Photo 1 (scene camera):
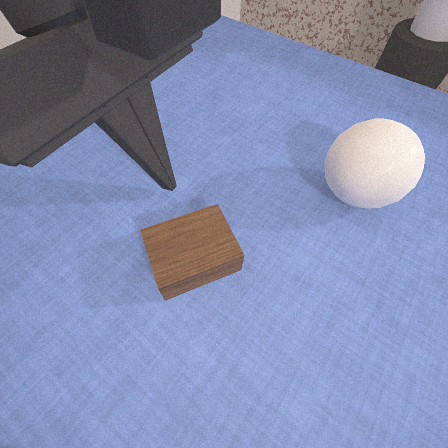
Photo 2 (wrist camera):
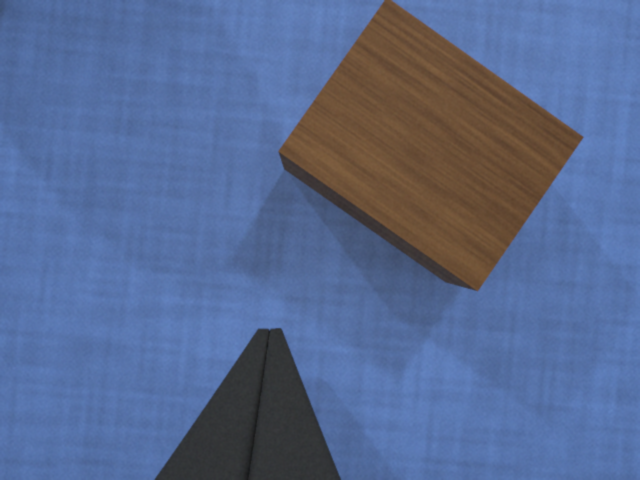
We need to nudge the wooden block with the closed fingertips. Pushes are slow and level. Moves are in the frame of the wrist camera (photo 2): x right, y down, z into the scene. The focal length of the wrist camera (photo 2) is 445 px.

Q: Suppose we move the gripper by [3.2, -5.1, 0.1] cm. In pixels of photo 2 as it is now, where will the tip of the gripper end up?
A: [394, 147]

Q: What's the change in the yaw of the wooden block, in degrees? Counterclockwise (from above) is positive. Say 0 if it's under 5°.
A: -21

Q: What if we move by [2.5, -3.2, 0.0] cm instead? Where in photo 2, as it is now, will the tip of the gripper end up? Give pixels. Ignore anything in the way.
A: [368, 221]
